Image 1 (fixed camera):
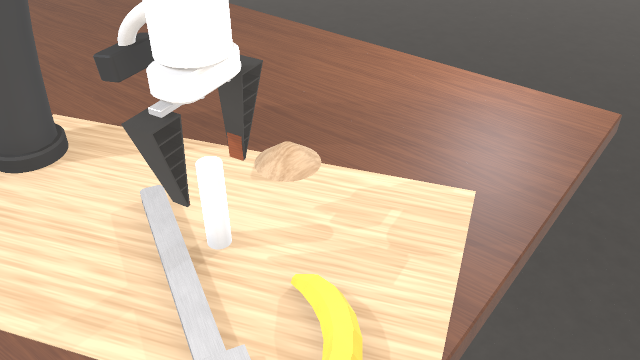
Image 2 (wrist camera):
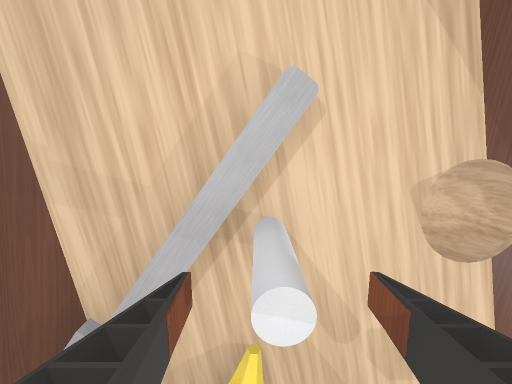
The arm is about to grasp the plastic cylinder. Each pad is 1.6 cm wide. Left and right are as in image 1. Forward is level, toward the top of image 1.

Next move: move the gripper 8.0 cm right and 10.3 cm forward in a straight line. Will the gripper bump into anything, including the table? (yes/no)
yes
